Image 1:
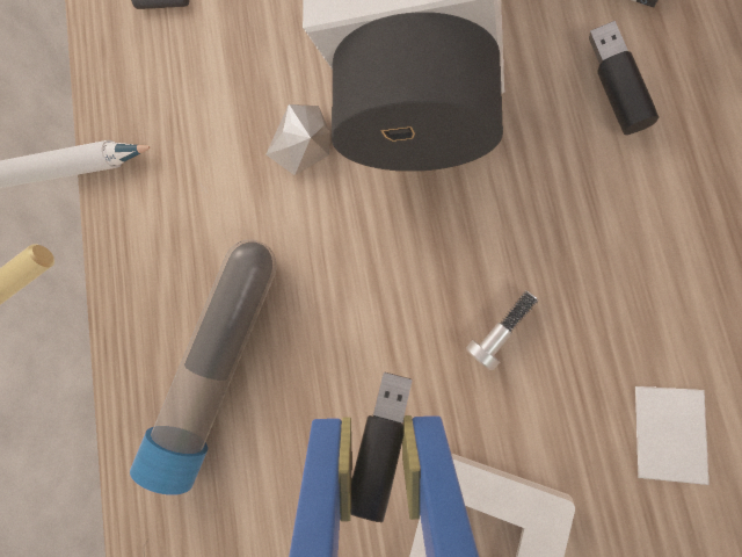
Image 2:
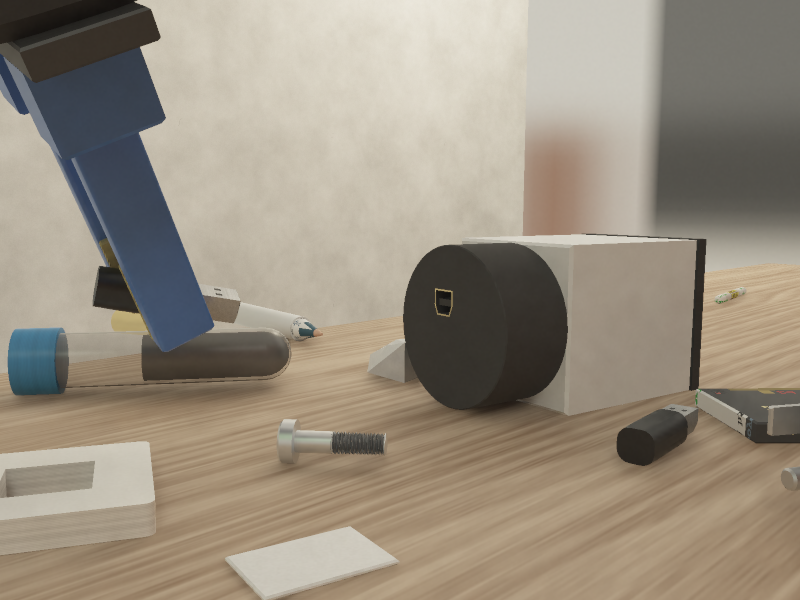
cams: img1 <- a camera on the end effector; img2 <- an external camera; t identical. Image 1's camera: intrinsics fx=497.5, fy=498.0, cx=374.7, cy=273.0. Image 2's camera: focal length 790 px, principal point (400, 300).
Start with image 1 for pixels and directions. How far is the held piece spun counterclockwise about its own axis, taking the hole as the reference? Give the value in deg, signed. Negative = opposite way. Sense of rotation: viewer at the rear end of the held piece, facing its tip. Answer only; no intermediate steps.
-17

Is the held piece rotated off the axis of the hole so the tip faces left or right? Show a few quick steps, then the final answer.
Tip at (397, 376)
30 mm back along its center line: (370, 489)
If it were straight, that would be at (397, 489)
The difference has a component of 27.2 px left
At about 3.76 px/mm, that's 27.2 / 3.76 = 7.2 mm
Its rear end leans asin(7.2 / 30) = 14° that way, so its tip points right
Answer: Right

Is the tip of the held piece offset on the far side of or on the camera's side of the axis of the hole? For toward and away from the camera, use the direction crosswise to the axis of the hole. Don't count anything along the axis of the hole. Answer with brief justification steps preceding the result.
Image 1: tip at (397, 376), hole at (399, 134)
Image 2: tip at (235, 307), hole at (443, 302)
Let g be the gap along the axis, d the offset away from image 1's camera, and s the offset to the right in image 1
s ≈ -1.1 mm
In image 1 it looks 64.8 mm out along the axis: 0.92 g + 0.4 d = 64.8
In image 2 it looks -3.7 mm across the axis (down is positive): 0.92 d + 0.39 s = -3.7
Solving: g = 72.0 mm, d = -3.6 mm
Answer: Camera's side

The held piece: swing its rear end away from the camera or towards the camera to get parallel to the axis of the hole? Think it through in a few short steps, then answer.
If it were straight, the held piece would be seen about 94° from end-on
It's seen about 85° from end-on
Its rear end leans 94 - 85 = 9° towards the camera, so its tip points away from the camera
Answer: Away
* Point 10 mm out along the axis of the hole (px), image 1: (399, 165)
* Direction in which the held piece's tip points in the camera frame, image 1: [0.25, -0.93, 0.27]
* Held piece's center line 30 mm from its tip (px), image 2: (122, 289)
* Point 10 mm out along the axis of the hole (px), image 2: (418, 304)
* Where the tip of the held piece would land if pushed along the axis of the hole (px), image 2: (443, 291)
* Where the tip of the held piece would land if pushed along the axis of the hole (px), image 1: (395, 129)

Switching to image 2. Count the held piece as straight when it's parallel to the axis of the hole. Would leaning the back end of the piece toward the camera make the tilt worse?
No
